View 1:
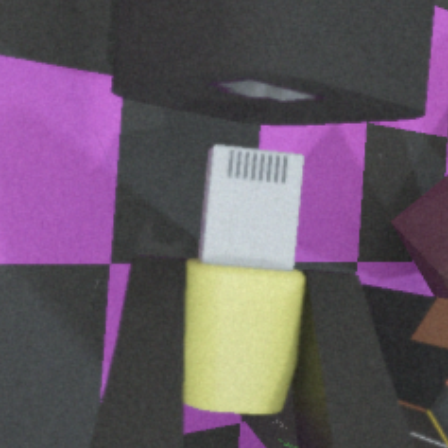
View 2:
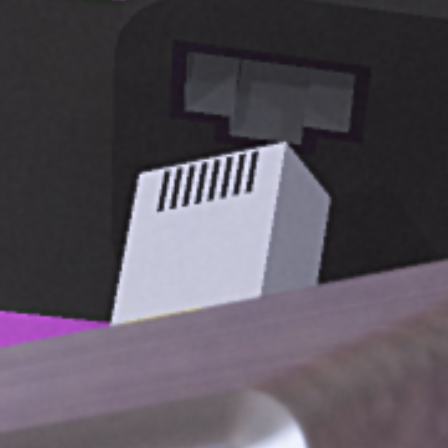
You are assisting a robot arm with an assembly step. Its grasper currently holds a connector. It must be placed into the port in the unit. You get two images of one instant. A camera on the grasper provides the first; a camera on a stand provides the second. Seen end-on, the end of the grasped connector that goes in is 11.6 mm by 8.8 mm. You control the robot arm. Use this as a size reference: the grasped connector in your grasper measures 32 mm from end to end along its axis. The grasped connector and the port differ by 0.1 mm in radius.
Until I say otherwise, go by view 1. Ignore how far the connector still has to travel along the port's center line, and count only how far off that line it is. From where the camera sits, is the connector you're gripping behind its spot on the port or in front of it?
In front
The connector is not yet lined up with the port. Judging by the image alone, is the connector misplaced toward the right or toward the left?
Toward the left
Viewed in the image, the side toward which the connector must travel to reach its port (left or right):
Right
